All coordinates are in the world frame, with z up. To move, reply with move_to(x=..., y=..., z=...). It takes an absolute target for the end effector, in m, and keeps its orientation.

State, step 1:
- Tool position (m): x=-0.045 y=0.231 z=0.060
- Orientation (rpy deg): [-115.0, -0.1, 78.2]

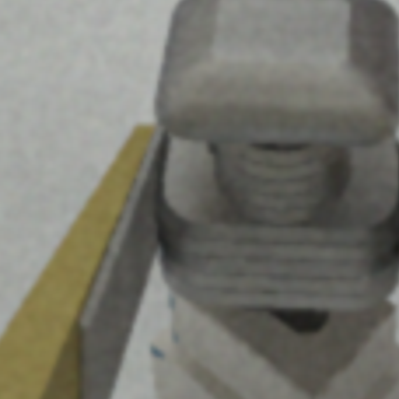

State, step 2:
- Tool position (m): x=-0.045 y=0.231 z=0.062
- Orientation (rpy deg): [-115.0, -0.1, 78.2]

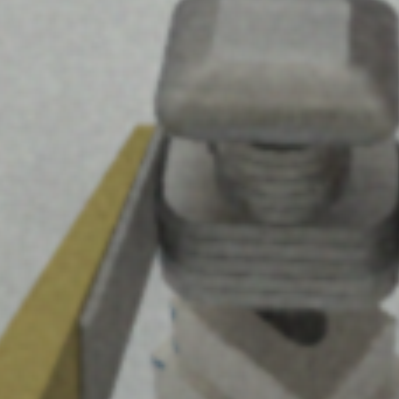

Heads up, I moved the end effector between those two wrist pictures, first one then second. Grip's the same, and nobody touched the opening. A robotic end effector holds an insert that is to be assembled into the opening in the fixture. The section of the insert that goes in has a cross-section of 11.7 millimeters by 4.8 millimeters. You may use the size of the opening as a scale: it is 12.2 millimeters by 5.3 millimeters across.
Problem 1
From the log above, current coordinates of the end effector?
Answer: x=-0.045 y=0.231 z=0.062
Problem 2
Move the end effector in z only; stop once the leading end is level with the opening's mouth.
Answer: move_to(x=-0.045, y=0.231, z=0.060)
